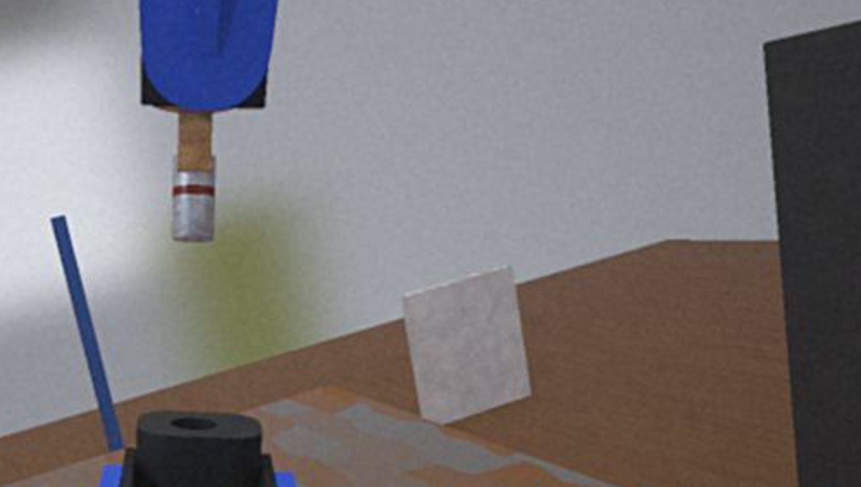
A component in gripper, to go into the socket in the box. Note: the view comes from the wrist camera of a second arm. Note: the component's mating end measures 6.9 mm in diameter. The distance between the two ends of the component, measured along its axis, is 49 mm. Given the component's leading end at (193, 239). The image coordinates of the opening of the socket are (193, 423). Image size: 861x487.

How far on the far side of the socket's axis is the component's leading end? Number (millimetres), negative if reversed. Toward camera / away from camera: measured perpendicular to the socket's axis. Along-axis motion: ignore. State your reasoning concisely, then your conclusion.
Leading end at (193, 239), socket at (193, 423)
Gap along the axis ≈ 30.7 mm
Pushed straight in, it lands at (184, 425)
Its miss has a component of 1.7 px towards the camera
Scale that way ≈ 1.6 px/mm
Offset = 1.7 / 1.6 = 1.1 mm
Answer: -1.1

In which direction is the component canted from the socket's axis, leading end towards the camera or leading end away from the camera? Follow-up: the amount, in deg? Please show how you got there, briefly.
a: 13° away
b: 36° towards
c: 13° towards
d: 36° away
If it were straight, the component would be seen about 86° from end-on
It's seen about 99° from end-on
Its rear end leans 99 - 86 = 13° away from the camera, so its leading end points towards the camera
Answer: c

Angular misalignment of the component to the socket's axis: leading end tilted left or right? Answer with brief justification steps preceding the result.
Leading end at (193, 239)
20 mm back along its center line: (195, 114)
If it were straight, that would be at (198, 109)
The difference has a component of 3.8 px left
At about 6.38 px/mm, that's 3.8 / 6.38 = 0.6 mm
Its rear end leans asin(0.6 / 20) = 2° that way, so its leading end points right
Answer: right
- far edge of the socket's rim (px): (194, 417)
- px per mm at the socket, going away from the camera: 1.6
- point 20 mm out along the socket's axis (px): (199, 305)
